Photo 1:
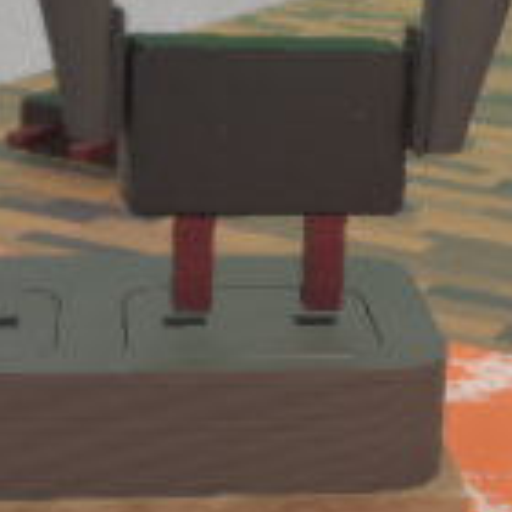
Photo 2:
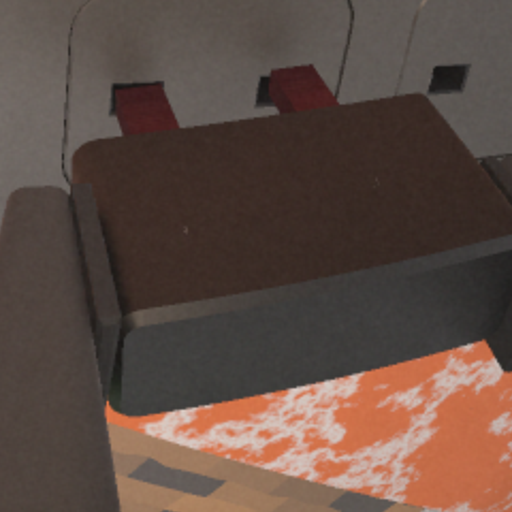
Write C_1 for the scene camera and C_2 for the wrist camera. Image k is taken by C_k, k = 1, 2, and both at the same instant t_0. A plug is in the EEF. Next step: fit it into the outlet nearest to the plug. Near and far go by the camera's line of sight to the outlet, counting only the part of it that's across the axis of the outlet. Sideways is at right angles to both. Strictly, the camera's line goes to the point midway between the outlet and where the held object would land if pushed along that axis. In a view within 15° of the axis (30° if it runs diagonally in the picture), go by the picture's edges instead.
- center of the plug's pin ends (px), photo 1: (256, 309)
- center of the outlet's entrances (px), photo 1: (249, 320)
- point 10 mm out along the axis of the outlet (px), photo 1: (251, 264)
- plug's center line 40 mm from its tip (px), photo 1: (267, 71)
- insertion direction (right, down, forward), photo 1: [-0.05, 0.96, 0.27]
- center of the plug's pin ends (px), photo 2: (215, 87)
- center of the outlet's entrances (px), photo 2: (210, 94)
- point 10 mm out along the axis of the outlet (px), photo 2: (233, 133)
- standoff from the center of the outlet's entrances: 3.1 mm
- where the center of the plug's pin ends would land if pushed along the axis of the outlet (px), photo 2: (208, 76)
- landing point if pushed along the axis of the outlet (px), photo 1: (255, 326)
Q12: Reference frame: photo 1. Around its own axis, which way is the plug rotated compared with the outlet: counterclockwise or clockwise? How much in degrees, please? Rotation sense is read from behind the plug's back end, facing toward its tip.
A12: counterclockwise, 6°
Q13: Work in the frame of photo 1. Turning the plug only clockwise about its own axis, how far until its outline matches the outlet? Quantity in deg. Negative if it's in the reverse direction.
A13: 6
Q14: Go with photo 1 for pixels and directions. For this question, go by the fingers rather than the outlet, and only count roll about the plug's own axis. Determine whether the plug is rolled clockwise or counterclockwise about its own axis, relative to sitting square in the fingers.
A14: counterclockwise
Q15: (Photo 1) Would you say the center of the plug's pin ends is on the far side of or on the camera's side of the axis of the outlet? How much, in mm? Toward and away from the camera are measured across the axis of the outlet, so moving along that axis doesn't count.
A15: camera's side, 3.0 mm
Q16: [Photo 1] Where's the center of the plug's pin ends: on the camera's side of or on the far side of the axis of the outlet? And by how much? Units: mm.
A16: camera's side, 3.0 mm
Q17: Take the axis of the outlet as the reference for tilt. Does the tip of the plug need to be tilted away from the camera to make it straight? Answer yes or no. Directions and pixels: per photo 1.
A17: yes
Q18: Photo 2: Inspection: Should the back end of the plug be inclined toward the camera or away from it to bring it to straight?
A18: The back end should be inclined 2° toward the camera.
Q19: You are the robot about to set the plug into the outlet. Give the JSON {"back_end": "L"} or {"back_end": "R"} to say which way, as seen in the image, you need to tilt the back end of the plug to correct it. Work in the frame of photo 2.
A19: {"back_end": "R"}
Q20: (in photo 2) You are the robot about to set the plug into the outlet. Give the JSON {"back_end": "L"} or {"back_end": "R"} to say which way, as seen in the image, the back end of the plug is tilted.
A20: {"back_end": "L"}
